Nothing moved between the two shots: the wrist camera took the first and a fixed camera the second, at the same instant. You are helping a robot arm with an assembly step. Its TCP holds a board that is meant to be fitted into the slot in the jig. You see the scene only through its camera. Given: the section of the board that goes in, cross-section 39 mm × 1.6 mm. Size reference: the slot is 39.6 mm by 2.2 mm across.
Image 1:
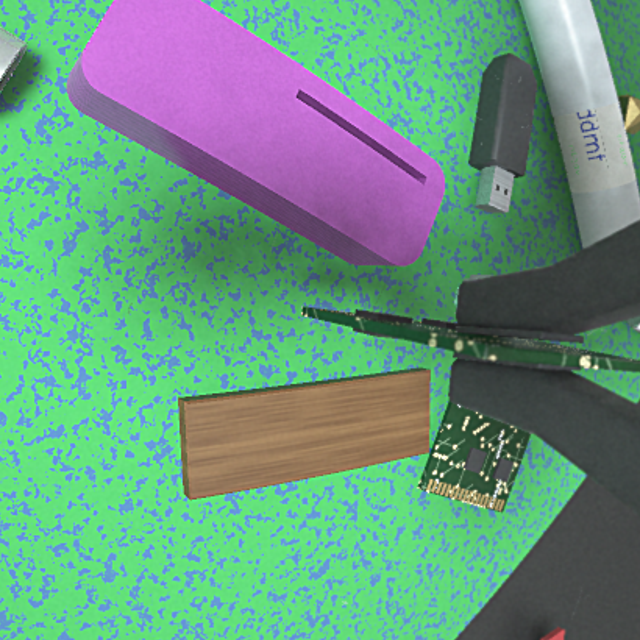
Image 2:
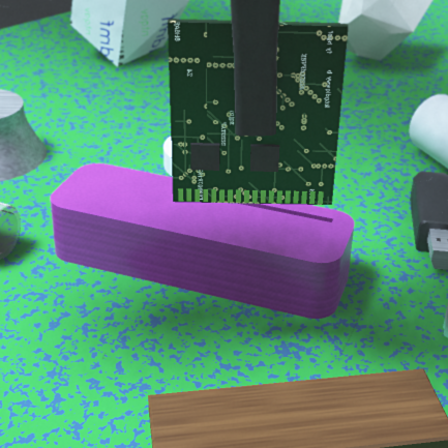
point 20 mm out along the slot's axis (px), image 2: (272, 149)
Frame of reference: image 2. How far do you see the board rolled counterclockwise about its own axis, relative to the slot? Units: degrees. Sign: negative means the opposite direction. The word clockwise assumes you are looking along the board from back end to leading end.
18
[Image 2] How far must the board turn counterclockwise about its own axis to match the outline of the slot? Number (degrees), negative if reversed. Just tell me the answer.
-18
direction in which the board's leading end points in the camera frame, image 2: [-0.03, 0.84, 0.54]
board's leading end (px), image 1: (392, 322)
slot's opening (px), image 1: (365, 138)
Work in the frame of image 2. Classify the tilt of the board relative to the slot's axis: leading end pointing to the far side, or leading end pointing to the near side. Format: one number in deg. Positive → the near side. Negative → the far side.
-2
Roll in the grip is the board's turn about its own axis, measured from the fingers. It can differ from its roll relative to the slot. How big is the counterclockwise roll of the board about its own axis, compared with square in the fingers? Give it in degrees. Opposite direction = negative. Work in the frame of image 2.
-1
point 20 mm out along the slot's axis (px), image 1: (418, 124)
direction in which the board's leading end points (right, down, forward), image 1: [-0.43, -0.10, 0.90]
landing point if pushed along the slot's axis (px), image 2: (248, 290)
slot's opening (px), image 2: (269, 207)
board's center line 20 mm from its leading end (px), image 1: (461, 336)
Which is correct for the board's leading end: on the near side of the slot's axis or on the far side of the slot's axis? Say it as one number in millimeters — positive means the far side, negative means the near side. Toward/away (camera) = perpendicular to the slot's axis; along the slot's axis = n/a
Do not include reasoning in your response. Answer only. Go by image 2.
-41.4
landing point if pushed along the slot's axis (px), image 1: (320, 312)
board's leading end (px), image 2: (252, 202)
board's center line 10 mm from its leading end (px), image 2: (253, 167)
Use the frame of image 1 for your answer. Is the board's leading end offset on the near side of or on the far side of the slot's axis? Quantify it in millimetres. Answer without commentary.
16.0 mm to the near side
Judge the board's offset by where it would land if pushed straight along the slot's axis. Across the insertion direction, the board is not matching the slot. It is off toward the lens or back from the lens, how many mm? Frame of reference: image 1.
Toward the lens, 16.0 mm.
